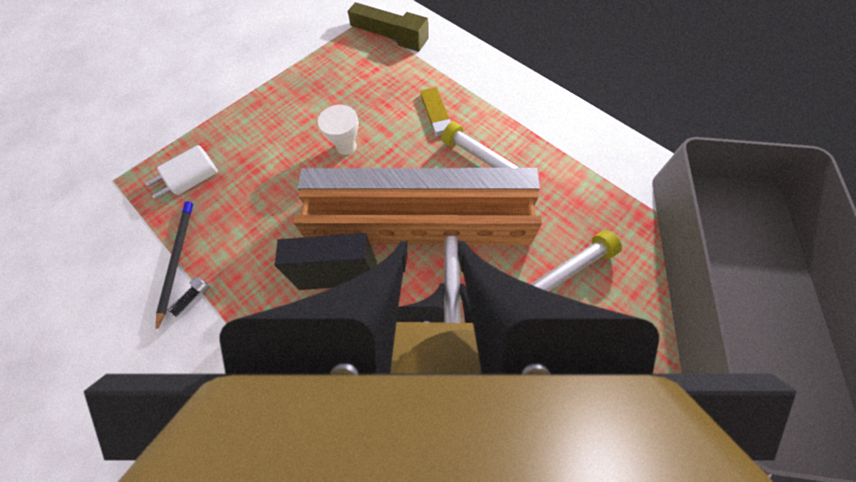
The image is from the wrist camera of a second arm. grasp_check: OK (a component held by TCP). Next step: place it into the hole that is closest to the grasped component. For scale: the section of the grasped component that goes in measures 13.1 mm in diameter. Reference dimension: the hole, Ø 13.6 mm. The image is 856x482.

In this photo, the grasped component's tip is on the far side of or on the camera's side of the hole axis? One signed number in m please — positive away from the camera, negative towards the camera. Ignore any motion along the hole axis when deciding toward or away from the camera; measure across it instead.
-0.0001
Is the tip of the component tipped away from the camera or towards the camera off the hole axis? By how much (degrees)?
0.0°
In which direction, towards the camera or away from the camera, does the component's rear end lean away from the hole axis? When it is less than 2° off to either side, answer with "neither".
neither
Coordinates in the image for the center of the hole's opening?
(451, 233)
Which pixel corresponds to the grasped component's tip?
(451, 237)
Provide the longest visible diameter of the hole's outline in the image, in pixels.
16
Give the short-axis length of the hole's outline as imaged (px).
7
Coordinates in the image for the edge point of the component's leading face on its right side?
(456, 237)
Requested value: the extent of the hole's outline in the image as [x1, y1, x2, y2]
[443, 230, 459, 237]
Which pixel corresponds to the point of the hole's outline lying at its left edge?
(443, 233)
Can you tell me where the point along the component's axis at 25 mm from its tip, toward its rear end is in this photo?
(451, 264)
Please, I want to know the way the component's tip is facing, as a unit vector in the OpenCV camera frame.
[0.02, -0.90, 0.44]
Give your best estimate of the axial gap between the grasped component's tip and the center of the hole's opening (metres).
0.0035
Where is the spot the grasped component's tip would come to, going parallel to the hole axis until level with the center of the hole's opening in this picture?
(451, 233)
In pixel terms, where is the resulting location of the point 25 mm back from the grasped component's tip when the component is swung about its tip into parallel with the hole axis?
(451, 264)
